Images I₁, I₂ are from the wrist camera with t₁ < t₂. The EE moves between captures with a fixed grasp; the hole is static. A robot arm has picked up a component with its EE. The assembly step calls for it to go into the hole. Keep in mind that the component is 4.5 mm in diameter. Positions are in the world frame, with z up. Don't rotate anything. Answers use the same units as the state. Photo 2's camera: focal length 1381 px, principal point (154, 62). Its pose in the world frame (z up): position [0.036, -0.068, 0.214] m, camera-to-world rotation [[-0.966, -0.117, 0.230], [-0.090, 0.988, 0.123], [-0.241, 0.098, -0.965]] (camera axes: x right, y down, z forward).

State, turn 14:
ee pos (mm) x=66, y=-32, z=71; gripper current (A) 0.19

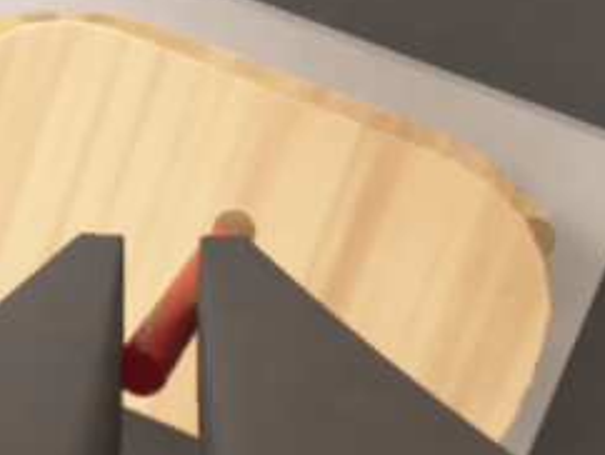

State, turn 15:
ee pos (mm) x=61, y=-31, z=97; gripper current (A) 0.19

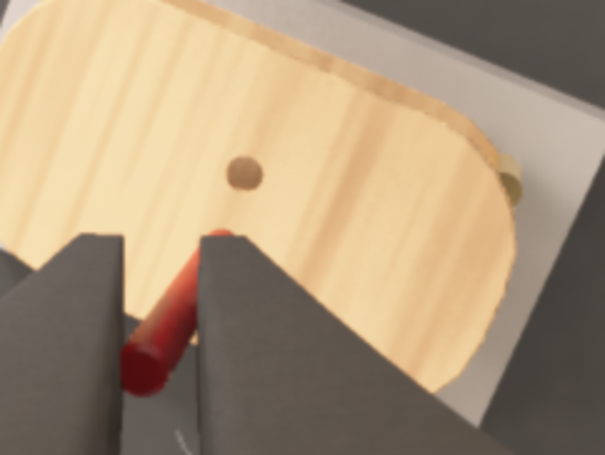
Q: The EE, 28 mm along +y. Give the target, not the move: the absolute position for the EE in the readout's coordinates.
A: x=61, y=-3, z=97
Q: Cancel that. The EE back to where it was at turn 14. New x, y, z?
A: x=66, y=-32, z=71
